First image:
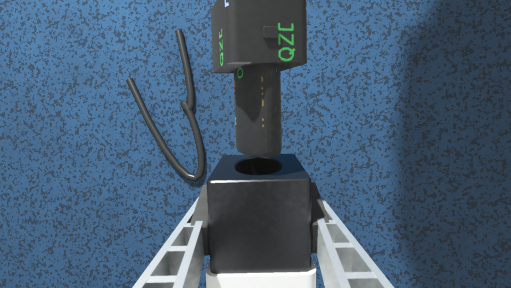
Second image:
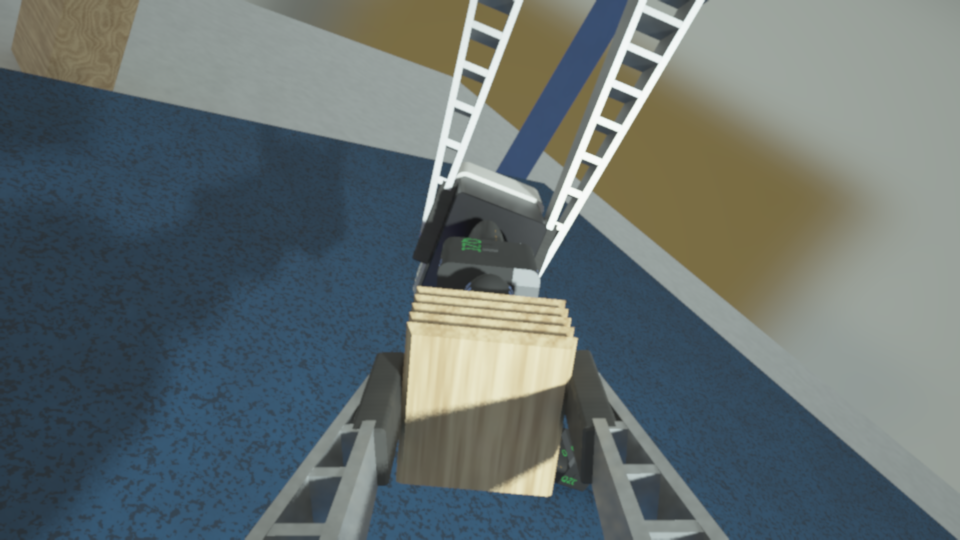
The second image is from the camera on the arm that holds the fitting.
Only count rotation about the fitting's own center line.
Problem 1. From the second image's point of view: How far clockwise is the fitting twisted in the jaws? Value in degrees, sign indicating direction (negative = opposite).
6
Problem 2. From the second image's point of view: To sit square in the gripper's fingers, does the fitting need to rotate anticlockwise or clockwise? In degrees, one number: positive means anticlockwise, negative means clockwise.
6
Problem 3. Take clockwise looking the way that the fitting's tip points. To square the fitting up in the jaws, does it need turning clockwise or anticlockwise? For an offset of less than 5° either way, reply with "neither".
Anticlockwise
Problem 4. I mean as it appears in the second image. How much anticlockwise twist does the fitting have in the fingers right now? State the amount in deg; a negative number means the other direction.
-6
